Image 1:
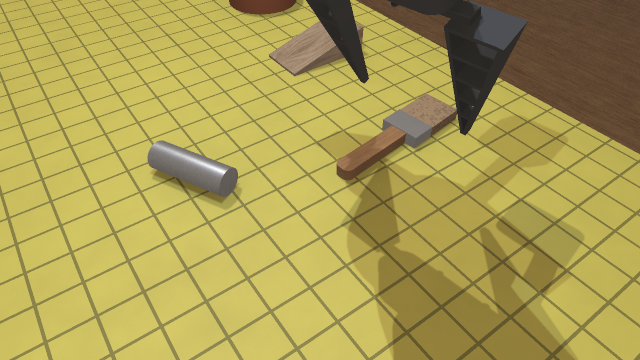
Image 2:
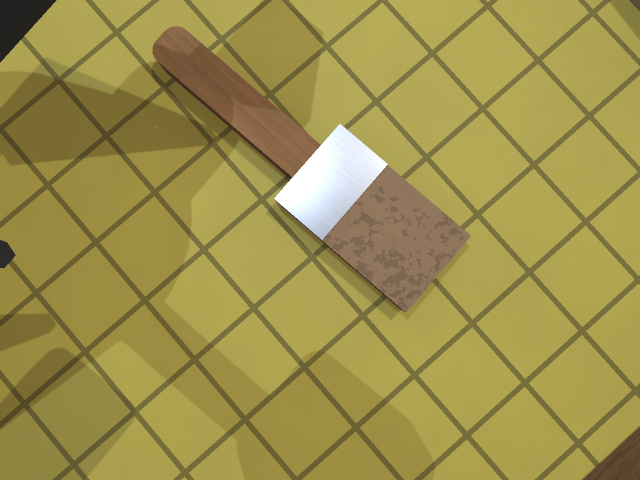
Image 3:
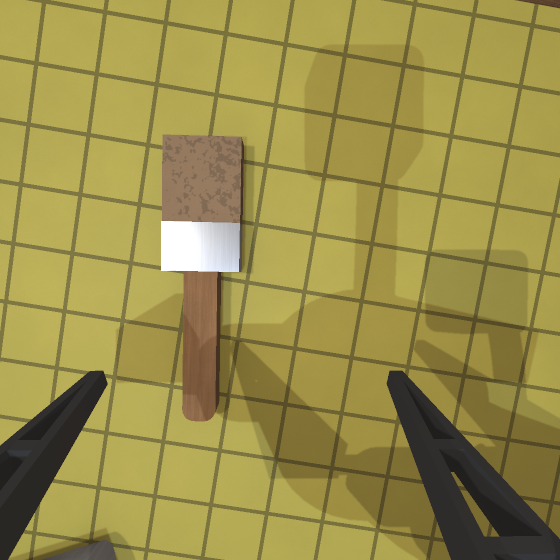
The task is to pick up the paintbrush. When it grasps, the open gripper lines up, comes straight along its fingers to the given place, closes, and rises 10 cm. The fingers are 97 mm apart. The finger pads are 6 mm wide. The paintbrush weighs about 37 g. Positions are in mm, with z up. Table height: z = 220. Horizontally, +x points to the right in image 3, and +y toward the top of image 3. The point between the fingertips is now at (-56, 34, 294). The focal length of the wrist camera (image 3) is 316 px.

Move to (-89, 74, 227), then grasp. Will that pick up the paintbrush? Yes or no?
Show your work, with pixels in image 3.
Open fingertips: (109, 261) and (286, 262)
Their height above the table: 7 mm
Way in: clear.
The fingers overlap it by 8 mm from their tips.
Width at the pads: 41 mm
Once gripped, the pads press on it head-on.
Weight: about 37 g
Center of mass: (203, 259)
The pads can hold that.
Answer: Yes

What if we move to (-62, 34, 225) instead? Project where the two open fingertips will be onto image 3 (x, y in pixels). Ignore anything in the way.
(160, 333) and (333, 333)

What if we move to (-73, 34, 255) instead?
(113, 347) and (321, 347)

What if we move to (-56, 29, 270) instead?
(137, 367) and (367, 367)

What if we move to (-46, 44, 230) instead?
(186, 318) and (364, 318)
